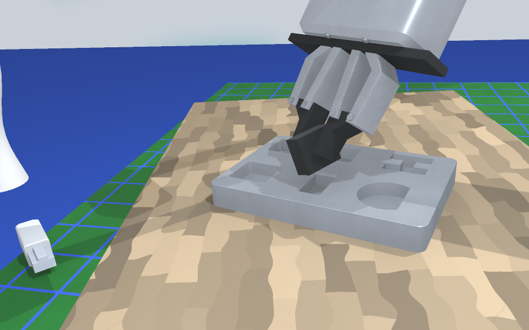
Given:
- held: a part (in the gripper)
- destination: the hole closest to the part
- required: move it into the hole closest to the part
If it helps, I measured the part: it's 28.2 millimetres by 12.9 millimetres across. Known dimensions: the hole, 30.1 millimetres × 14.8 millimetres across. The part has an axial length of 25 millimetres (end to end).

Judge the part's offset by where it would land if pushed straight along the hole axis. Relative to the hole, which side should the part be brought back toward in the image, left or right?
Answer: Left
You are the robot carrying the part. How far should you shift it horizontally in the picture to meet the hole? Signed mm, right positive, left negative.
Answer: -2.0 mm
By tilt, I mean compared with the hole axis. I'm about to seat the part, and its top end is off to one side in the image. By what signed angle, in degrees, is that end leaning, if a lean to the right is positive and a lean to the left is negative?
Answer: -18°
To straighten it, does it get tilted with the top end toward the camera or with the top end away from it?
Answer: Top toward
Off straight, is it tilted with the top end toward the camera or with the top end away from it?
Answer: Top away
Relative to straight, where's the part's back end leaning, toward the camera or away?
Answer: It's leaning away from the camera.
